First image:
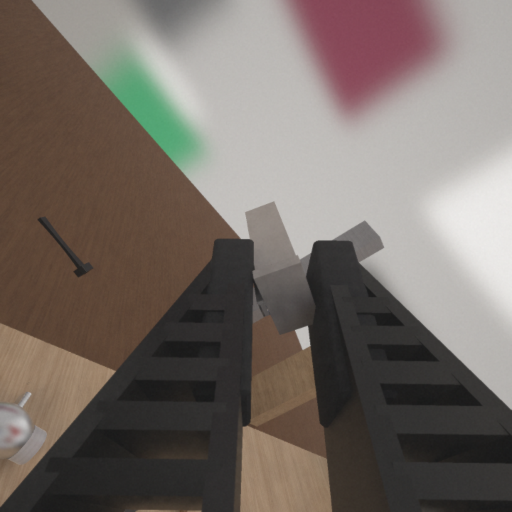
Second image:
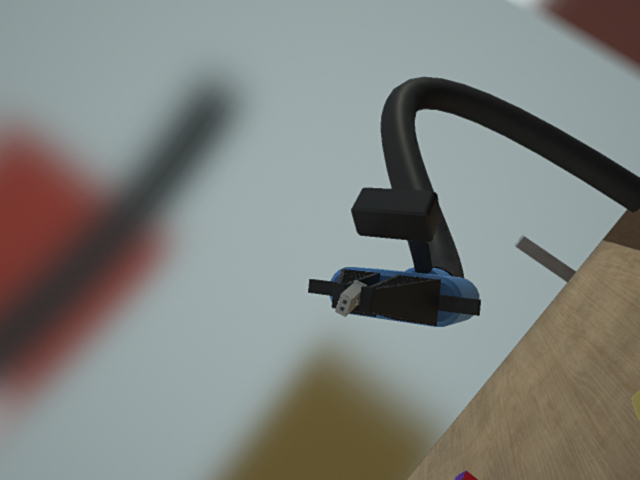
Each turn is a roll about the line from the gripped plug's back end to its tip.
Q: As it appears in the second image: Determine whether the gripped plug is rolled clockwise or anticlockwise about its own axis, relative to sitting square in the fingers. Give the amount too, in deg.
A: 21 deg clockwise
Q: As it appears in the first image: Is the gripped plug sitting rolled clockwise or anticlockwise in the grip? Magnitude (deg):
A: 21 deg anticlockwise
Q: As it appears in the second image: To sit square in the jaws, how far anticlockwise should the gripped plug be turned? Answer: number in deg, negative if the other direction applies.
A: 21
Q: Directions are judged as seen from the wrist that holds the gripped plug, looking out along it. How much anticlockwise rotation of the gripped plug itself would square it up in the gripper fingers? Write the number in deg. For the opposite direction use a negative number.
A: -21
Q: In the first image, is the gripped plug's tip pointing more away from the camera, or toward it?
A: away
